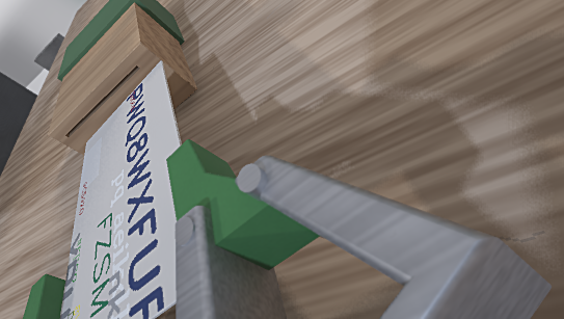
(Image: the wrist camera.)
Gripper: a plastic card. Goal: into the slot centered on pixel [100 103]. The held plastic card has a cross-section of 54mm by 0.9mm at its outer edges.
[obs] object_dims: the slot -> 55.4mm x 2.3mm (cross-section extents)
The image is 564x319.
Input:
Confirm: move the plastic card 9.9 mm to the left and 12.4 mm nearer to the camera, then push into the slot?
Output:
No. That move goes the wrong way. Turn the plastic card 4° clockwise, as seen from its rear end. Move the plastic card 9.9 mm to the left and 12.4 mm further from the camera. Then push it straight in.

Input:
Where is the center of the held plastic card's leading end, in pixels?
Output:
[122, 104]

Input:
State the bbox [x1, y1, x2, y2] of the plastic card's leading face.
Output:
[88, 62, 160, 141]

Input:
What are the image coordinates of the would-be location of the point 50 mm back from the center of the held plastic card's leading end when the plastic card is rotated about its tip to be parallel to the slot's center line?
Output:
[125, 200]

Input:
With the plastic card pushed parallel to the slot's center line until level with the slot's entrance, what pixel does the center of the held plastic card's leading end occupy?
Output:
[121, 82]

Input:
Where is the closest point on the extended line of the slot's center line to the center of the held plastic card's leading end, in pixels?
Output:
[99, 126]
